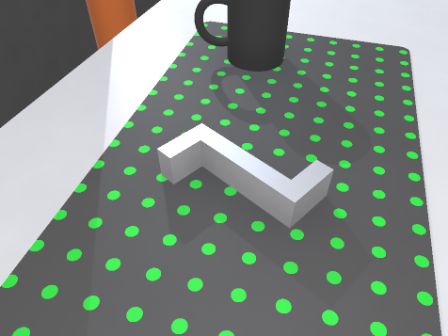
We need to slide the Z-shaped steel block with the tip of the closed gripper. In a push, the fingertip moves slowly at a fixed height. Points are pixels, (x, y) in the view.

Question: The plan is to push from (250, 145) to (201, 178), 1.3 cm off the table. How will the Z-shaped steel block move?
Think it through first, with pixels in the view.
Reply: In the view, it goes mostly left.
The center of mass is at (243, 172).
The push's line passes above the center of mass.
Pushing left, above the center of mass, turns it counterclockwise.
Answer: It slides, and turns counterclockwise by about 30° (seen from above).
